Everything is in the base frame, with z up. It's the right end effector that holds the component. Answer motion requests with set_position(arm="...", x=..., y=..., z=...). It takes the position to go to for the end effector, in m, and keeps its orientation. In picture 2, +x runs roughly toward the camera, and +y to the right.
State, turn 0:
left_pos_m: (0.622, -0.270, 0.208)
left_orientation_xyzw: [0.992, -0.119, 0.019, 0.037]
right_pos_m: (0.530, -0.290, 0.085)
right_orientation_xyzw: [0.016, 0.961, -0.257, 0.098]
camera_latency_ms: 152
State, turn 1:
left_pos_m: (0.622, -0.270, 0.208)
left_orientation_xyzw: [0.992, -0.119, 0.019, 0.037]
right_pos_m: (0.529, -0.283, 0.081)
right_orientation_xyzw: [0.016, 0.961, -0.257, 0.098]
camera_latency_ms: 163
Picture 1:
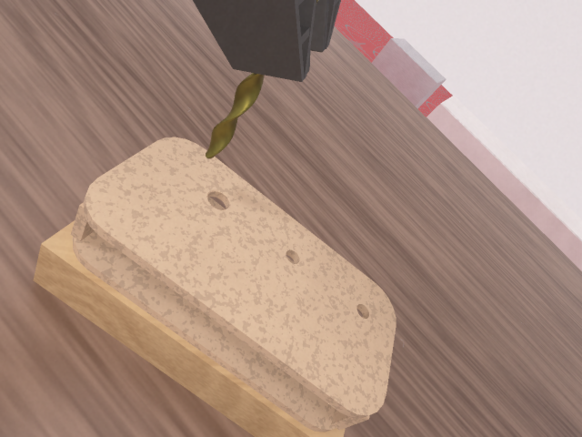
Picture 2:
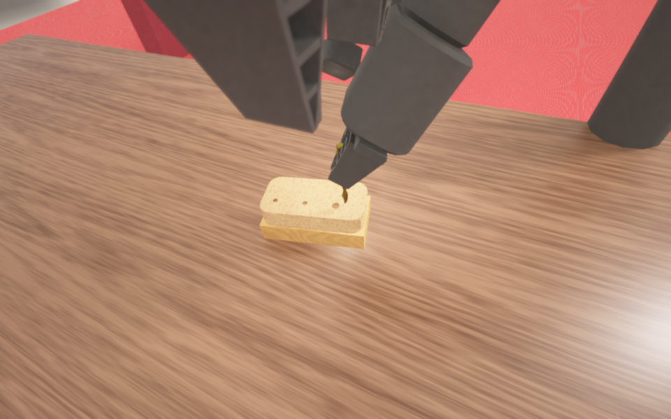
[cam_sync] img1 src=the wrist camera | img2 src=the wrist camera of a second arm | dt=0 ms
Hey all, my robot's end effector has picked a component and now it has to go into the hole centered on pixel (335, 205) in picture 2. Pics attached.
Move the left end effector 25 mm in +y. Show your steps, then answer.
Now at (0.622, -0.270, 0.208)
Move by (0.000, 0.025, 0.000)
x: 0.622 + 0.000 = 0.622
y: -0.270 + 0.025 = -0.245
z: 0.208 + 0.000 = 0.208
Final answer: set_position(arm="left", x=0.622, y=-0.245, z=0.208)
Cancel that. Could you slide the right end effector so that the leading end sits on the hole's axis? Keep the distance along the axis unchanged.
set_position(arm="right", x=0.526, y=-0.292, z=0.081)
